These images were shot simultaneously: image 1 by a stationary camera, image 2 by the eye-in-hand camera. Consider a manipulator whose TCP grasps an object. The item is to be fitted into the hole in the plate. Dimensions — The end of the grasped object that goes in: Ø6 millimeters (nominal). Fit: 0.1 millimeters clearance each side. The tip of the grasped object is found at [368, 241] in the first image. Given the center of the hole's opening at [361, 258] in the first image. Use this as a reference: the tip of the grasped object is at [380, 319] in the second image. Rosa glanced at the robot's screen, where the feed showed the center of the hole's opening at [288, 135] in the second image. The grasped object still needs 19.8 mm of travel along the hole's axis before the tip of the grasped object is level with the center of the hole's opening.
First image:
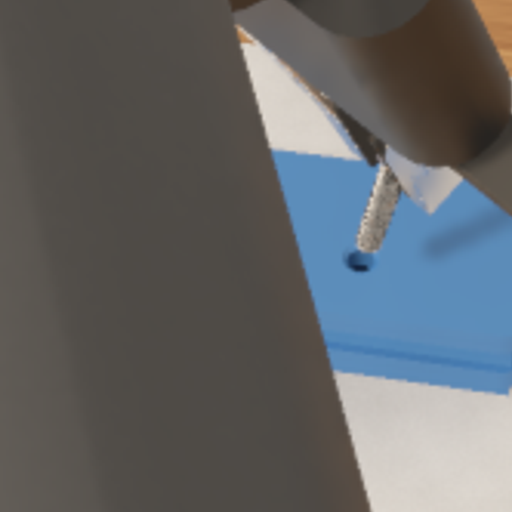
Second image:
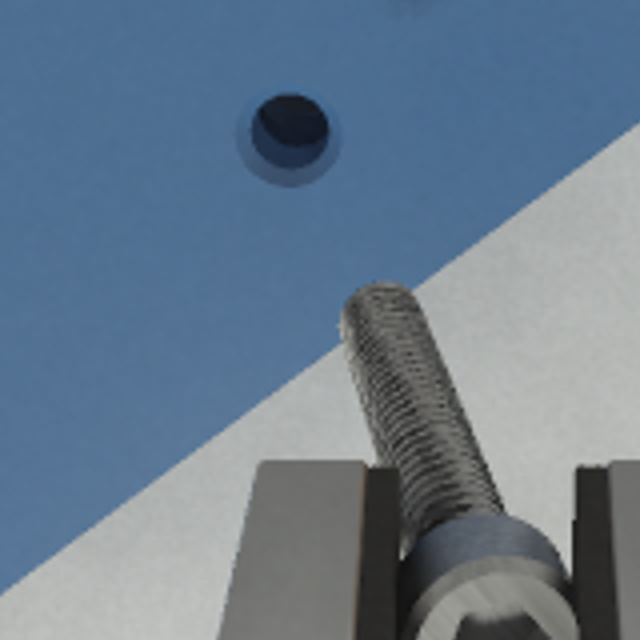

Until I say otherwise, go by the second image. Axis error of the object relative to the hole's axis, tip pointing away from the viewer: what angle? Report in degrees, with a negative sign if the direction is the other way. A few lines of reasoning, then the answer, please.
Tip at [380, 319]
30 mm back along its center line: [457, 539]
If it were straight, that would be at [349, 551]
The difference has a component of 28.0 px toward the viewer
At about 17.38 px/mm, that's 28.0 / 17.38 = 1.6 mm
Its tail end leans asin(1.6 / 30) = 3° that way, so its tip points away from the viewer
So: 3
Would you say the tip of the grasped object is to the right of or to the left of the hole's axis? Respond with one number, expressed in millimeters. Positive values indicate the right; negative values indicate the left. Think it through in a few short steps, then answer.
Tip at [380, 319], hole at [288, 135]
Gap along the axis ≈ 19.8 mm
Pushed straight in, it lands at [394, 217]
Its miss has a component of 120.9 px to the right
Scale that way ≈ 12.68 px/mm
Offset = 120.9 / 12.68 = 9.5 mm
So: 9.5
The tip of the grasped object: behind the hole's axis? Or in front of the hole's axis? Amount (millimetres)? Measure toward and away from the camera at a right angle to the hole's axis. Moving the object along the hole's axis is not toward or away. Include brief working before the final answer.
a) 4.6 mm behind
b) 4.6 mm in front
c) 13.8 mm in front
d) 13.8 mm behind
The second image: tip at [380, 319], hole at [288, 135]
The first image: tip at [368, 241], hole at [361, 258]
Let g be the gap along the axis, d the offset away from the second image's camera, and s the offset to the right in the second image
s ≈ 9.5 mm
In the second image it looks 10.0 mm out along the axis: 0.33 g + 0.94 d - 0.09 s = 10.0
In the first image it looks 3.6 mm out along the axis: 0.6 g - 0.45 d - 0.66 s = 3.6
Solving: g = 19.9 mm, d = 4.6 mm
So: a
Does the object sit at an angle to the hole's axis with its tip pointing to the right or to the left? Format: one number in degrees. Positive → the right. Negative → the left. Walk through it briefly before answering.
Tip at [380, 319]
30 mm back along its center line: [457, 539]
If it were straight, that would be at [349, 551]
The difference has a component of 103.6 px to the right
At about 18.68 px/mm, that's 103.6 / 18.68 = 5.5 mm
Its tail end leans asin(5.5 / 30) = 11° that way, so its tip points to the left
So: -11
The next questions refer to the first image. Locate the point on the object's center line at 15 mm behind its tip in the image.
[381, 206]
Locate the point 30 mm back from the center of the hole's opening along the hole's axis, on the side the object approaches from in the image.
[365, 174]
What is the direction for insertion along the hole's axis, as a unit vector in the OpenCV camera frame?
[0.02, 0.69, 0.72]
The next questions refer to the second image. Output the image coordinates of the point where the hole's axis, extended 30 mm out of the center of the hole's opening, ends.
[239, 285]
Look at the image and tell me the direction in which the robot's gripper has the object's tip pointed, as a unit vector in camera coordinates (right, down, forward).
[-0.19, -0.15, 0.97]
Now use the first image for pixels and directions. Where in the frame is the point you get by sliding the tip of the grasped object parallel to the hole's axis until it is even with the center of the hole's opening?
[365, 296]
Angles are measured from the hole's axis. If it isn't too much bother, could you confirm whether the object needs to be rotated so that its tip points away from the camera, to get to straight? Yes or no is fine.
No
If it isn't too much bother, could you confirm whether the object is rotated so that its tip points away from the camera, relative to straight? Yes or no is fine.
Yes
